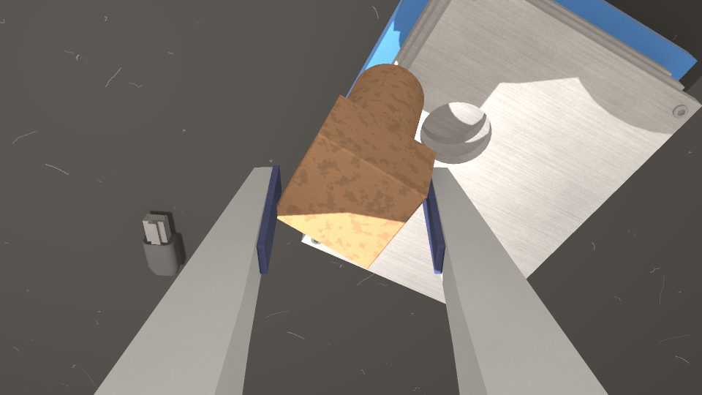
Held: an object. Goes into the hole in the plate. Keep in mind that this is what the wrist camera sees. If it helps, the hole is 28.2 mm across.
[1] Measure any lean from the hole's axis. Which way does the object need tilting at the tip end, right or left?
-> Left

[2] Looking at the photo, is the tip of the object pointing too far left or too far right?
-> It's pointing too far right.

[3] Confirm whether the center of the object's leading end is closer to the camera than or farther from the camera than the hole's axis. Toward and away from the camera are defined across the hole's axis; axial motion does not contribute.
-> closer

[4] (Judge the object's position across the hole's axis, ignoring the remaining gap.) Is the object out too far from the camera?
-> No

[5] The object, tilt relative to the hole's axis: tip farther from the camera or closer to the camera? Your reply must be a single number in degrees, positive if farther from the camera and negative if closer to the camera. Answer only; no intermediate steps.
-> 1

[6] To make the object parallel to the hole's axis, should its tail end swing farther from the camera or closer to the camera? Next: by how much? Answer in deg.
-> farther, 1°

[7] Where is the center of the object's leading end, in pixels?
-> [388, 98]

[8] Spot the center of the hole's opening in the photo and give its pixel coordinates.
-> [455, 134]

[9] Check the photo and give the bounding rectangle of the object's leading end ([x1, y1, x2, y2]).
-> [353, 63, 424, 129]

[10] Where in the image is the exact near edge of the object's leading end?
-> [384, 63]

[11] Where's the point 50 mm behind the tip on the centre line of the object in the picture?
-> [359, 170]

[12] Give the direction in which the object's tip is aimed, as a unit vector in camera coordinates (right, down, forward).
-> [0.22, -0.57, 0.79]

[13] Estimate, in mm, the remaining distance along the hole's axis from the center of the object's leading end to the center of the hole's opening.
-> 9 mm

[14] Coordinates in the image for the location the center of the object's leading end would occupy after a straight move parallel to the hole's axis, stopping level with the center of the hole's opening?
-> [388, 87]

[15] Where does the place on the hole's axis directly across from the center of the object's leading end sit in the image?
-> [457, 145]

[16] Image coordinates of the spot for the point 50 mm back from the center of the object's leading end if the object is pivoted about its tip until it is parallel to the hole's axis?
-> [385, 172]
